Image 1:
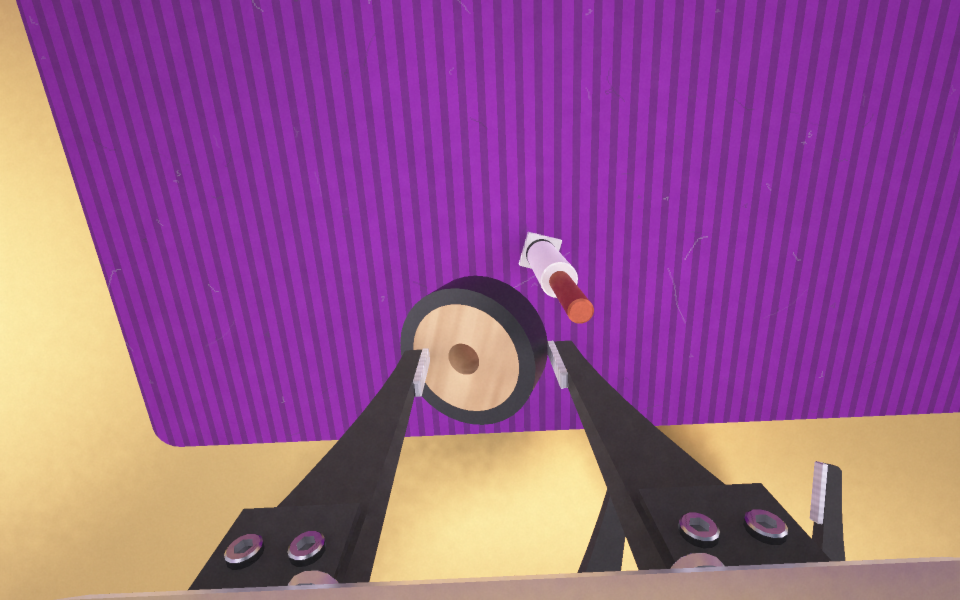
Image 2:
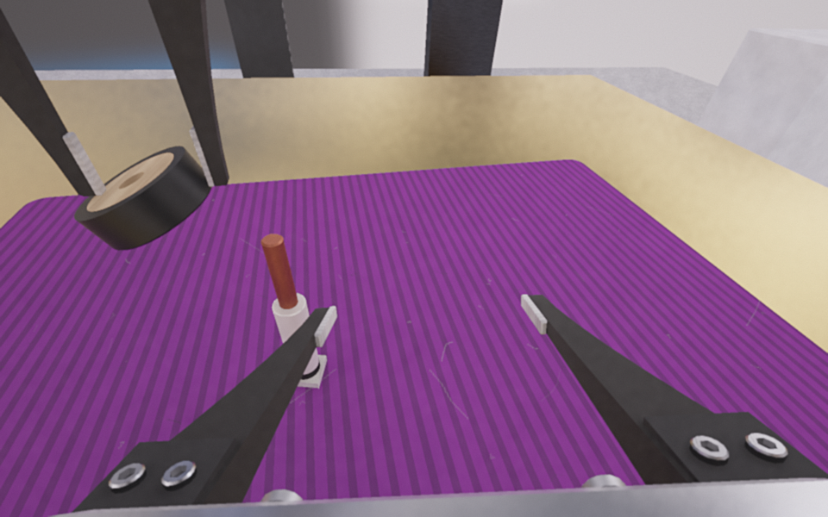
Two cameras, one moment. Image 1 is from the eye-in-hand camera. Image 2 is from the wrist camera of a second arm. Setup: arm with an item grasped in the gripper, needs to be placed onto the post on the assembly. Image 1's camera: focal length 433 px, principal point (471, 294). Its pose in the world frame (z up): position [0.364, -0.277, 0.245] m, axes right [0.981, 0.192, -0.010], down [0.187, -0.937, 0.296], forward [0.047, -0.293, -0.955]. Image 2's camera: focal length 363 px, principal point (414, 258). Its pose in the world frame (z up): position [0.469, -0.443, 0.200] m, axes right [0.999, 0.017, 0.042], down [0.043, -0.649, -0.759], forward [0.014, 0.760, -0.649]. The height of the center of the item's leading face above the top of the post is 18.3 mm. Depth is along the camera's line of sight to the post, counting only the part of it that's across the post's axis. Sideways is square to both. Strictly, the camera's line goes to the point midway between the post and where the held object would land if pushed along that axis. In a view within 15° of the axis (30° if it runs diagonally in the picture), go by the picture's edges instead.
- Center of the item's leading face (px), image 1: (482, 339)
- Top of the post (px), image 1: (581, 311)
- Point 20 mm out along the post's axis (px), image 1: (596, 334)
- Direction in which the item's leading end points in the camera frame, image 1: [0.39, -0.28, 0.87]
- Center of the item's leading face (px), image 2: (164, 211)
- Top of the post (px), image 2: (271, 239)
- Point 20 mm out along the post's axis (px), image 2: (260, 198)
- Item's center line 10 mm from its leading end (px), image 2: (142, 190)
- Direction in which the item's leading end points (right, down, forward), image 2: [0.34, 0.66, 0.67]
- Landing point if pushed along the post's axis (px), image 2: (183, 249)
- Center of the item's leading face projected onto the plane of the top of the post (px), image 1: (482, 318)

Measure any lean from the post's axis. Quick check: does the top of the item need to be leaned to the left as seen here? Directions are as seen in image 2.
No.

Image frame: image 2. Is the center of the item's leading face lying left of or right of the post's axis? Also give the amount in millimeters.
32.9 mm left

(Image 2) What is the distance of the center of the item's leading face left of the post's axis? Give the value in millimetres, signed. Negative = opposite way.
32.9
